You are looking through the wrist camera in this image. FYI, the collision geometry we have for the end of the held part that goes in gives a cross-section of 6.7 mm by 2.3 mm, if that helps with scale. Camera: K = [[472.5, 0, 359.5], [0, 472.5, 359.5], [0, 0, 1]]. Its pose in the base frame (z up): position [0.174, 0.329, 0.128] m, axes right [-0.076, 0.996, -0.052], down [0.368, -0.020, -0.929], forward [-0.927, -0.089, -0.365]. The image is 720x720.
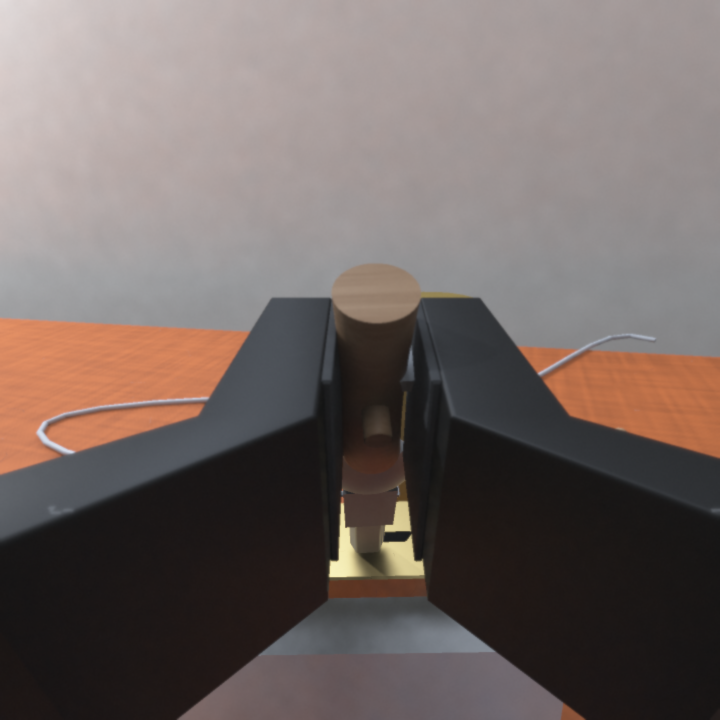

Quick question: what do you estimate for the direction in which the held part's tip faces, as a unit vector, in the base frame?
[-0.48, -0.08, -0.87]
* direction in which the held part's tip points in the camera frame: [0.00, 0.64, 0.77]

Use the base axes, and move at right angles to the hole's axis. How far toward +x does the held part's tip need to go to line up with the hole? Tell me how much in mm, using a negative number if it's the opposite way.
-3.7

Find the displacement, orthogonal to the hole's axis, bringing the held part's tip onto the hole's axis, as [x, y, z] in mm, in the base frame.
[-3.7, 5.3, 0.0]

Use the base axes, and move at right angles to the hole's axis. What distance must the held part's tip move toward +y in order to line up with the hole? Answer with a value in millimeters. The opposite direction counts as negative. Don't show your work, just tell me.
5.3
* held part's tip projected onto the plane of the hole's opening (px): [367, 549]
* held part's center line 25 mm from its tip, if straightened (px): [360, 437]

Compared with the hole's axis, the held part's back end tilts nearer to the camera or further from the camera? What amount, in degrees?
29 deg nearer

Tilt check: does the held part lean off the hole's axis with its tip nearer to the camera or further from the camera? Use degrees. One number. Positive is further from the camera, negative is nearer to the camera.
29
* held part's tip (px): [367, 546]

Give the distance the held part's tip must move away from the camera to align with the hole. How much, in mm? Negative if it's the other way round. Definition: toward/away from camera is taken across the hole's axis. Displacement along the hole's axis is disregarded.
3.4
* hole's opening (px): [393, 536]

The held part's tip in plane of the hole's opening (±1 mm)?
yes

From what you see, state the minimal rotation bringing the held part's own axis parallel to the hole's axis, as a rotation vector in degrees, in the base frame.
[5, -29, 0]

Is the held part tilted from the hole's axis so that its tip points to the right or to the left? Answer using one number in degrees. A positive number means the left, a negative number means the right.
3

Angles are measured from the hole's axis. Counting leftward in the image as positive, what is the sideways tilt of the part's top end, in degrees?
-3°
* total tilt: 29 deg
